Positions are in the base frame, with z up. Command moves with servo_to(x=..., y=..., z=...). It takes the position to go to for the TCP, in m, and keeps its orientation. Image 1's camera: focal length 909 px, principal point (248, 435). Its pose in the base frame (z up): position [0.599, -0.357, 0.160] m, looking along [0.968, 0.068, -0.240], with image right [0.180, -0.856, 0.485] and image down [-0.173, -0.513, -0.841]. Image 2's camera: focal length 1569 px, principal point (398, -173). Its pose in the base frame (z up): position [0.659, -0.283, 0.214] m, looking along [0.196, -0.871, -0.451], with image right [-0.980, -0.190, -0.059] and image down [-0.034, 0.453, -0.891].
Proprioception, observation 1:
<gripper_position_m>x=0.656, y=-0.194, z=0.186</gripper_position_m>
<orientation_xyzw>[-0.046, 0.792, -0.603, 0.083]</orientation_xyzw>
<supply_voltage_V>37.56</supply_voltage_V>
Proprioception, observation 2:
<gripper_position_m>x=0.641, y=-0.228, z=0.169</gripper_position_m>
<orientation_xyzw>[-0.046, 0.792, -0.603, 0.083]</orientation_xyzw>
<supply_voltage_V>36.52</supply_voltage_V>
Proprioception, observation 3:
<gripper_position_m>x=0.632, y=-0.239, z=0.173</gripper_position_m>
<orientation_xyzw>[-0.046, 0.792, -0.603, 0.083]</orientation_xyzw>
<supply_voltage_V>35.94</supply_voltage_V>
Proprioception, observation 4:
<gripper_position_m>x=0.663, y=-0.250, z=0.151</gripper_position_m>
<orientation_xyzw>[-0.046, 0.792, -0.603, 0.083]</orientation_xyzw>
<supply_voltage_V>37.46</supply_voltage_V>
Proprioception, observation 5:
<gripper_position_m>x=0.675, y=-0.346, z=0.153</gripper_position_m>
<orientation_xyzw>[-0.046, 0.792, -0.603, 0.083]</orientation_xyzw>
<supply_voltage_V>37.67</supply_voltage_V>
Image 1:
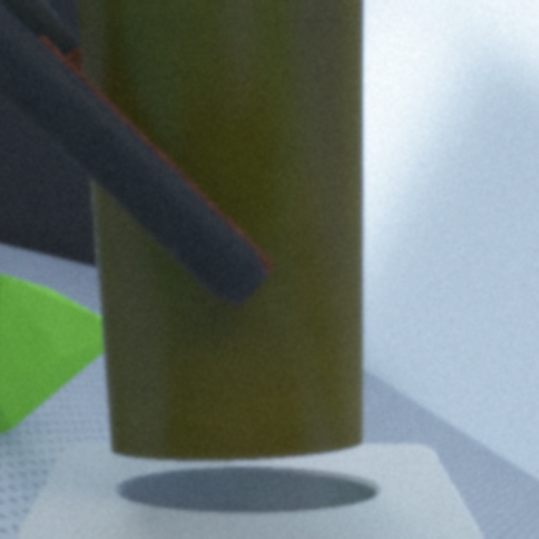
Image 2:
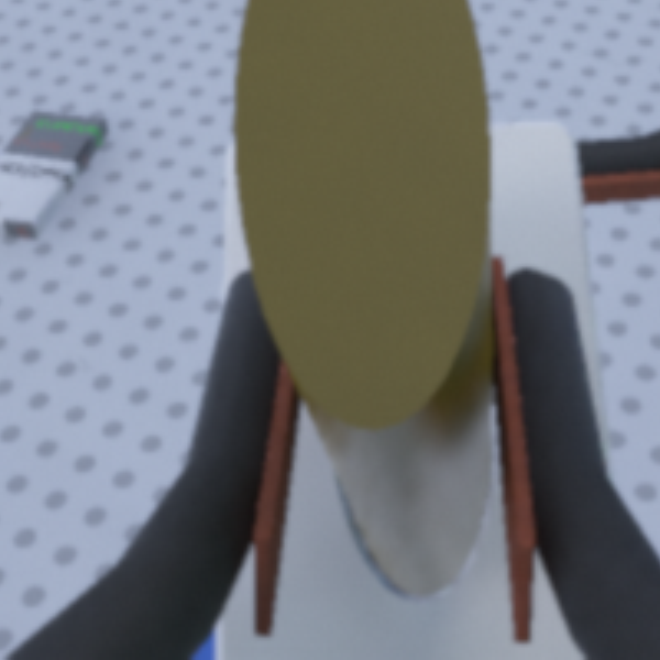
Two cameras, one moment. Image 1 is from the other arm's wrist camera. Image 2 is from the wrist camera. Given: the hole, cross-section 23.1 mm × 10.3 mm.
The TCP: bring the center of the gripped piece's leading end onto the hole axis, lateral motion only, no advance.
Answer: servo_to(x=0.675, y=-0.347, z=0.153)
